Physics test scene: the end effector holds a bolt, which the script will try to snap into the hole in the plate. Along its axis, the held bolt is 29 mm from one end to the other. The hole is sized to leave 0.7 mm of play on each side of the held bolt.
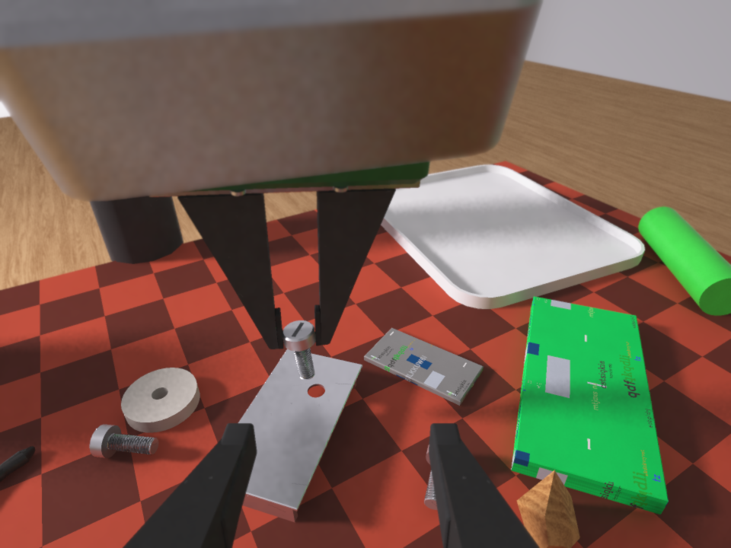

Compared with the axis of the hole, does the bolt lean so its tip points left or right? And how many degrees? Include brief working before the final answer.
Tip at [307, 374]
20 mm back along its center line: [300, 344]
If it were straight, that would be at [303, 344]
The difference has a component of 2.8 px left
At about 2.14 px/mm, that's 2.8 / 2.14 = 1.3 mm
Its back end leans asin(1.3 / 20) = 4° that way, so its tip points right
=> right, 4°

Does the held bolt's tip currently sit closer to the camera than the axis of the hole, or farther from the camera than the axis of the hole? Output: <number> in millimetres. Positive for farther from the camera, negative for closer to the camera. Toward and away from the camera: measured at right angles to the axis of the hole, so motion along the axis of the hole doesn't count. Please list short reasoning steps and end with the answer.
Tip at [307, 374], hole at [316, 390]
Gap along the axis ≈ 16.2 mm
Pushed straight in, it lands at [309, 396]
Its miss has a component of 5.3 px closer to the camera
Scale that way ≈ 1.46 px/mm
Offset = 5.3 / 1.46 = 3.6 mm
=> -3.6

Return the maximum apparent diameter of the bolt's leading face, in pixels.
16 px

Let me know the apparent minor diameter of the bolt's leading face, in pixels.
11 px

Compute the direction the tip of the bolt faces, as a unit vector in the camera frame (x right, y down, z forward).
[0.08, 0.84, 0.54]

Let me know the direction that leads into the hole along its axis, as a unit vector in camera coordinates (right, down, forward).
[0.01, 0.83, 0.56]

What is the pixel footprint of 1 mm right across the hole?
1.9

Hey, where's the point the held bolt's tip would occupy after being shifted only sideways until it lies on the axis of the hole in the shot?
[314, 368]
